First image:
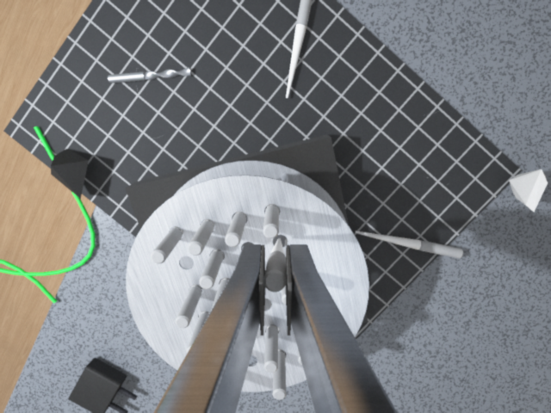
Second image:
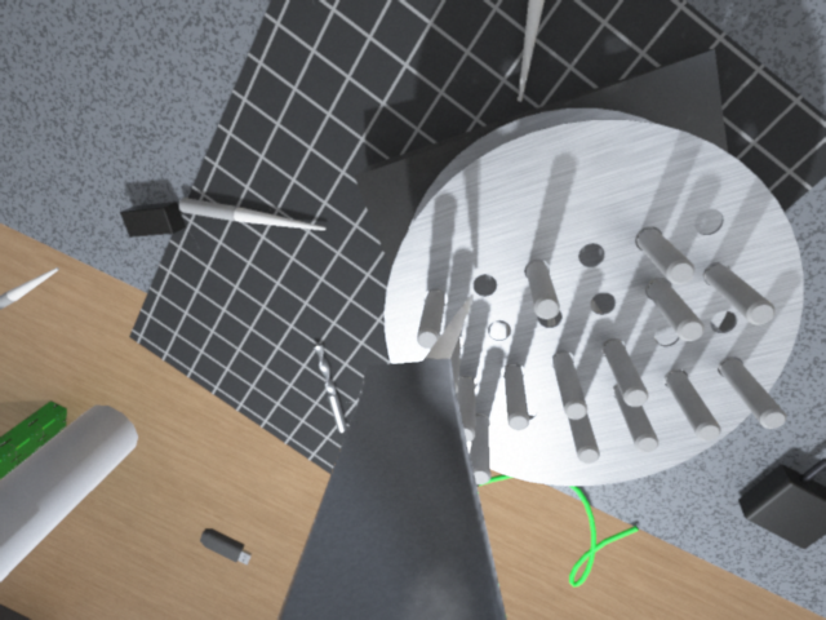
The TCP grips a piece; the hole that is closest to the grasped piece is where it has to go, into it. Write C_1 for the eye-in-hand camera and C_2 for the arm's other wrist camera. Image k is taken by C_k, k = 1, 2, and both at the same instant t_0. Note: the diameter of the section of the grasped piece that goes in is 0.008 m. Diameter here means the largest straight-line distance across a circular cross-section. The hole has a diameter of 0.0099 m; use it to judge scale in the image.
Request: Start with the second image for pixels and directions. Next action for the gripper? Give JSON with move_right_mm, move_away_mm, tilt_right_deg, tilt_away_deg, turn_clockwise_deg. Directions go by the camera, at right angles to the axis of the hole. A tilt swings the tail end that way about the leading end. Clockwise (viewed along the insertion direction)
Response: {"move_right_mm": 4.9, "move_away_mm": -0.9, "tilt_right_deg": 12, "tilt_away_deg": -2, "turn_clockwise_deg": 0}
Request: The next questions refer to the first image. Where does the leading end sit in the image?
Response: (279, 239)
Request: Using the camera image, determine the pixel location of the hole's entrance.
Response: (280, 241)
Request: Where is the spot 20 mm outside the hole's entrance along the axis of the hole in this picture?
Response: (280, 254)
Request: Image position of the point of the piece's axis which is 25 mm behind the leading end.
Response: (278, 247)
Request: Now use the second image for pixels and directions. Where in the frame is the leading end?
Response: (472, 295)
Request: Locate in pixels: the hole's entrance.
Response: (485, 285)
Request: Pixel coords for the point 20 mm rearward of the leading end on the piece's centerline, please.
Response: (460, 318)
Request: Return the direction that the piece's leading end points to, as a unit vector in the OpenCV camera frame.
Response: [0.32, -0.43, 0.84]
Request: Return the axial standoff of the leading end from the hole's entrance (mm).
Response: 8.2 mm
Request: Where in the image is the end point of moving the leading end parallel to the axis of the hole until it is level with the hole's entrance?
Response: (472, 287)
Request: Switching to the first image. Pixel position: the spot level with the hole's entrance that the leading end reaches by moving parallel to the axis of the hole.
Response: (279, 234)
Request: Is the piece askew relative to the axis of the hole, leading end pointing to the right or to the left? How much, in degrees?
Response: Right, 1°
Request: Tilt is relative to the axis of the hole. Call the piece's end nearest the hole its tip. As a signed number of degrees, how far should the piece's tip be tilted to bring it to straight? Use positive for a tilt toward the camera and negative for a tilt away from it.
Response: +12°
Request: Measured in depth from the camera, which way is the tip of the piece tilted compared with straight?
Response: Away from the camera
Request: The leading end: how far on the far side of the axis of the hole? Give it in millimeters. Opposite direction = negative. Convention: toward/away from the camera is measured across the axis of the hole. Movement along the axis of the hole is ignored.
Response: -4.9
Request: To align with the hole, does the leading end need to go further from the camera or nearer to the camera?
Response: Further
